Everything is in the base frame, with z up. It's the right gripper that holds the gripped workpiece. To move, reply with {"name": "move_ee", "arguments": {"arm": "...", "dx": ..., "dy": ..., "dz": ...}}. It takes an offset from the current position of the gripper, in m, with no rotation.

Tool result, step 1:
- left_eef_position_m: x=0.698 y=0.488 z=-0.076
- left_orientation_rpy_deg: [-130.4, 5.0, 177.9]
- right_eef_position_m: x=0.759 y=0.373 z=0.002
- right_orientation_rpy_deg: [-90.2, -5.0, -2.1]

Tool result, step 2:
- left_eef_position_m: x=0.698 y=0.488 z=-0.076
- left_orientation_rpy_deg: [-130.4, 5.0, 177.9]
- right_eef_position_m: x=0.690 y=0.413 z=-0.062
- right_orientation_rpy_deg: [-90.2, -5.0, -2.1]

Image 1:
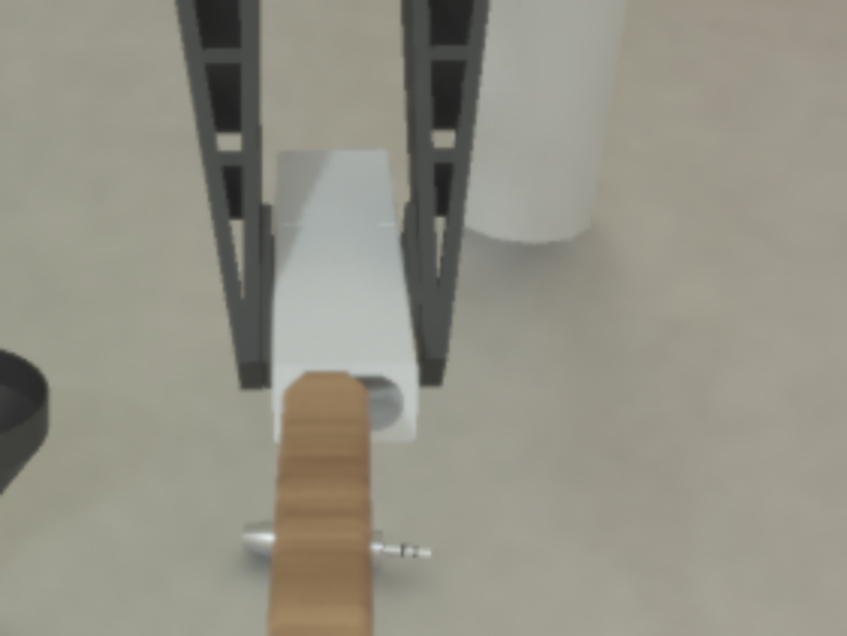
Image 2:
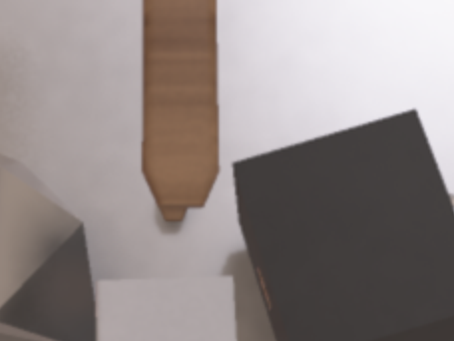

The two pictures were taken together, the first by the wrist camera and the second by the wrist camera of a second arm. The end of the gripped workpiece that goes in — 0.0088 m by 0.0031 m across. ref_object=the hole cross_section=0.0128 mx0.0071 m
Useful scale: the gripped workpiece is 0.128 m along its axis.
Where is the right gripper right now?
x=0.690 y=0.413 z=-0.062

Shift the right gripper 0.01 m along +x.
{"name": "move_ee", "arguments": {"arm": "right", "dx": 0.010, "dy": 0.000, "dz": 0.000}}
